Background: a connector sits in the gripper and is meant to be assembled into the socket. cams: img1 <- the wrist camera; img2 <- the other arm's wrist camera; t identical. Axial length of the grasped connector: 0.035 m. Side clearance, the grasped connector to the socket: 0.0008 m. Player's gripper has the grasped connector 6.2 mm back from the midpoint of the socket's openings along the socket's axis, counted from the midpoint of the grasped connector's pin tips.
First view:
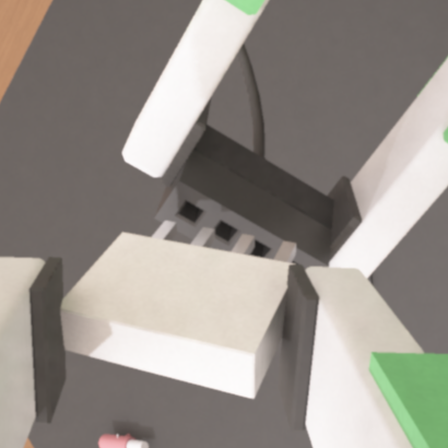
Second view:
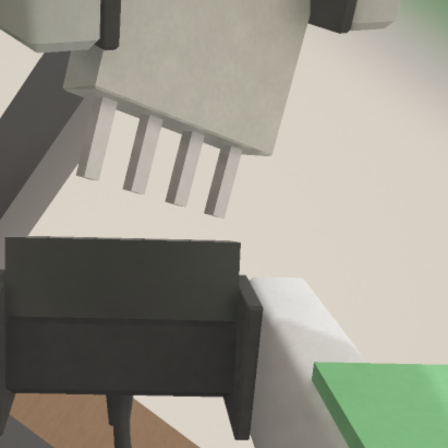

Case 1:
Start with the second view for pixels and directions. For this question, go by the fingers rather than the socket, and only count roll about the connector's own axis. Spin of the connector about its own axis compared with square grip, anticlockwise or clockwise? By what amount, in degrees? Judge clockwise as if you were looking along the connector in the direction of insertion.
anticlockwise, 5 degrees
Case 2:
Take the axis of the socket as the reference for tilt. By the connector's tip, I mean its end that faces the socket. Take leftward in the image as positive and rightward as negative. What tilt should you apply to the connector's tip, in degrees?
-13°
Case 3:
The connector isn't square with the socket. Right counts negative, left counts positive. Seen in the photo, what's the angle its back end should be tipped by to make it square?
13°
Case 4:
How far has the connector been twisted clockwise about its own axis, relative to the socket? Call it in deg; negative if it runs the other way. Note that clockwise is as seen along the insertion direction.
-33
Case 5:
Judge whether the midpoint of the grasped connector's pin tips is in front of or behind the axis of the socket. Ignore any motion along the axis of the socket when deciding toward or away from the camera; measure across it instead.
in front
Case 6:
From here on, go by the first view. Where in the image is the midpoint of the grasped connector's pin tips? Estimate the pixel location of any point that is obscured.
(228, 236)
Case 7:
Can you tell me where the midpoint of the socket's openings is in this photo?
(241, 242)
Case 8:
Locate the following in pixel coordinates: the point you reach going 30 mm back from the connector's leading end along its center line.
(164, 333)
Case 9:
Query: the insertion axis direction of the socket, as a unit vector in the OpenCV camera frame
[0.20, -0.68, 0.70]
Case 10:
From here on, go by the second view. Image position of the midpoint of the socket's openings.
(123, 238)
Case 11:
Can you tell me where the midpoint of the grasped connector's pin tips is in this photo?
(154, 198)
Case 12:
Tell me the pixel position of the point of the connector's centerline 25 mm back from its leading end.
(197, 27)
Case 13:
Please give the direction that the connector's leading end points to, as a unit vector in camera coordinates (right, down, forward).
[-0.24, 0.96, 0.13]
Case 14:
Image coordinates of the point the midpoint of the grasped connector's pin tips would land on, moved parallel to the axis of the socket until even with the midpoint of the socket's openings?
(153, 240)
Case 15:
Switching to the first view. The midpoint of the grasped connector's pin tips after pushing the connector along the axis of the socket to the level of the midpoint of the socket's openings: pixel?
(233, 217)
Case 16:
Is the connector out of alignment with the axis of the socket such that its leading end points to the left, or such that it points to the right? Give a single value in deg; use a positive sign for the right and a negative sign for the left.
12
